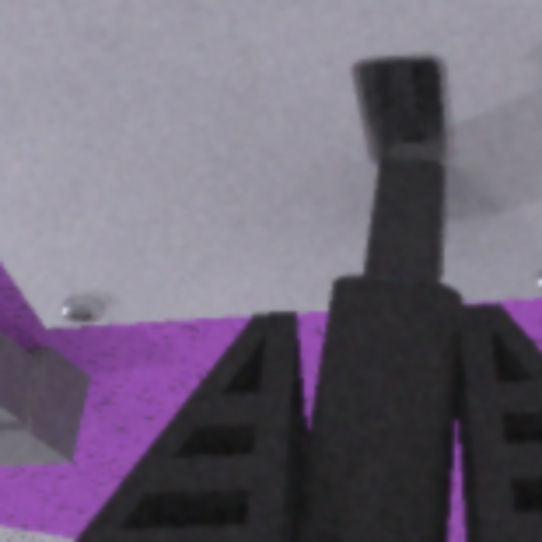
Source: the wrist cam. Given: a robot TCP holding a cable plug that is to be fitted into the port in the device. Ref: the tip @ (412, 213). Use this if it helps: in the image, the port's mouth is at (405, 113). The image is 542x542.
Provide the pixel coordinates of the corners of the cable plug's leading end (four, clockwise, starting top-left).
(378, 154), (447, 160), (444, 268), (381, 261)
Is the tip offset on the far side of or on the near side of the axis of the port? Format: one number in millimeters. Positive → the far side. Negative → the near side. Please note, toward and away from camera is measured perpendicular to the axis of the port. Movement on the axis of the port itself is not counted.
14.8
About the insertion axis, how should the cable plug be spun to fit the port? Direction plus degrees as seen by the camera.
CCW 4.2°
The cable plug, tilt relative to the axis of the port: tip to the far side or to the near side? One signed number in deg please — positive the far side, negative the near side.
8.6
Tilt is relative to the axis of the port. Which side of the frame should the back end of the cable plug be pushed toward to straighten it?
Right
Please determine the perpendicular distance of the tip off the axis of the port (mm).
14.8
